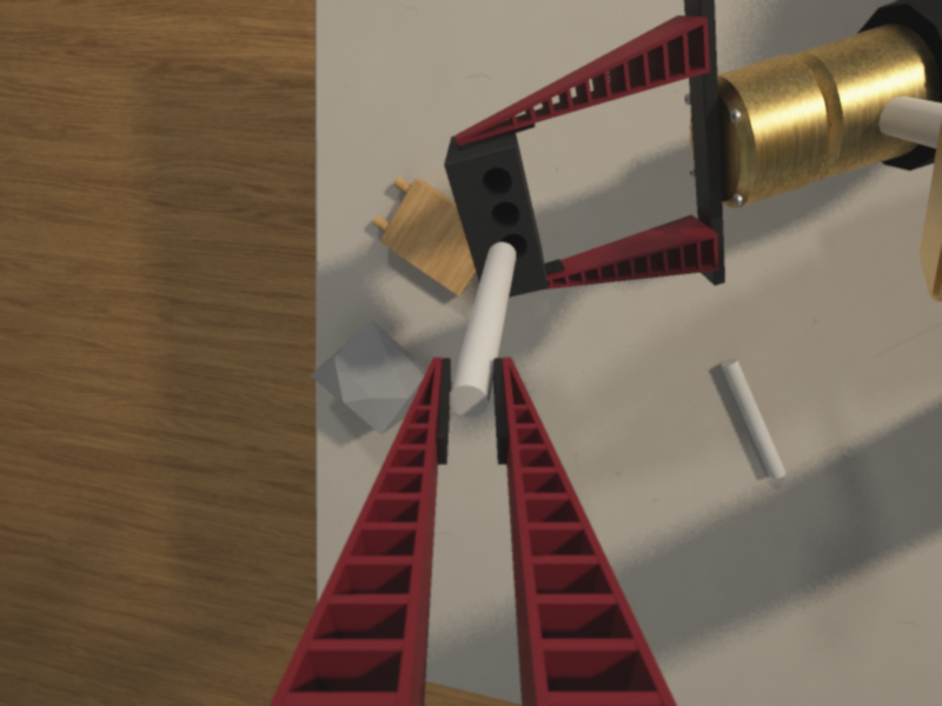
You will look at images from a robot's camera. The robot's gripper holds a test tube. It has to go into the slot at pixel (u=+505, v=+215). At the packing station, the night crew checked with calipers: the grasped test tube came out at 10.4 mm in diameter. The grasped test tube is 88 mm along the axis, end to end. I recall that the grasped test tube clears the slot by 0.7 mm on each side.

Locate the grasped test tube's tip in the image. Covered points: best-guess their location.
(502, 254)
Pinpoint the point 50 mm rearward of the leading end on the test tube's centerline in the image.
(486, 323)
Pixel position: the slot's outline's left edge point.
(491, 216)
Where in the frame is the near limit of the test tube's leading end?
(502, 242)
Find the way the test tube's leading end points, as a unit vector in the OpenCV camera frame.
[0.14, -0.56, 0.81]
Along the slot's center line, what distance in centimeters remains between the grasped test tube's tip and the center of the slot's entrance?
2.50 cm
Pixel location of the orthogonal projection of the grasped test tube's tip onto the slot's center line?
(506, 240)
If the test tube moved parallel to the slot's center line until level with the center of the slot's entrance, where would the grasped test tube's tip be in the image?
(501, 228)
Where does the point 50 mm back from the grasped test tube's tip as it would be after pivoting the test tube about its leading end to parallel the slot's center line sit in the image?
(503, 323)
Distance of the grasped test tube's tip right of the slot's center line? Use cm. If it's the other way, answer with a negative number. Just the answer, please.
-0.16
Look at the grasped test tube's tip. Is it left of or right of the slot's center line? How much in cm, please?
Left, 0.16 cm
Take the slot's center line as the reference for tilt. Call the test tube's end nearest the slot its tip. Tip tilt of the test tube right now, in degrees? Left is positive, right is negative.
-6°
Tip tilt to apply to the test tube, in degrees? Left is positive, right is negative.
+6°
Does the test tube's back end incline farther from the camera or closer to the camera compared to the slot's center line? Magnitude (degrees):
0 deg
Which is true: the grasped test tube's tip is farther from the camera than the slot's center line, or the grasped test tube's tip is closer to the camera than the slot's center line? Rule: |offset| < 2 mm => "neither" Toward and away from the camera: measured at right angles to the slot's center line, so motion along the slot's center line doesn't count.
Farther
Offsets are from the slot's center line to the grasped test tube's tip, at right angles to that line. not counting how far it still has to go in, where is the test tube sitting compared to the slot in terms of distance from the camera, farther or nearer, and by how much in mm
farther, 5.4 mm
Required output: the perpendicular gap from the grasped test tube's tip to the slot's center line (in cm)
0.57 cm
